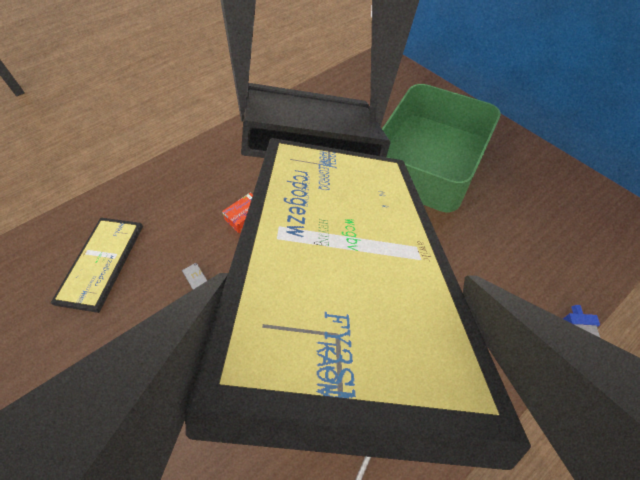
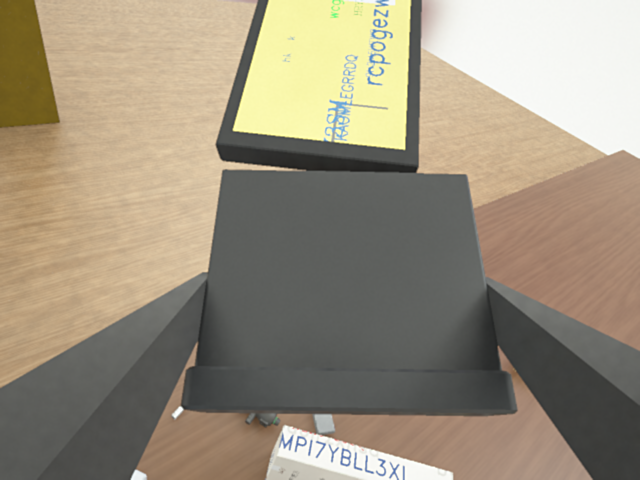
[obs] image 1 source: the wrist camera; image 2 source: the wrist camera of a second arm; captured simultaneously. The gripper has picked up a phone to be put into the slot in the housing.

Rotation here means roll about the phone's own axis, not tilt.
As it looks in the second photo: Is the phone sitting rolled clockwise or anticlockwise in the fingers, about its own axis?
Anticlockwise
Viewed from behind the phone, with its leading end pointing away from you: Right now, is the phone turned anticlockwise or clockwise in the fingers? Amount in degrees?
Clockwise, 9 degrees
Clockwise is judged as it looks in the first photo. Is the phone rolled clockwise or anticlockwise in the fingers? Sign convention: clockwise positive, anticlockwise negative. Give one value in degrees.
9
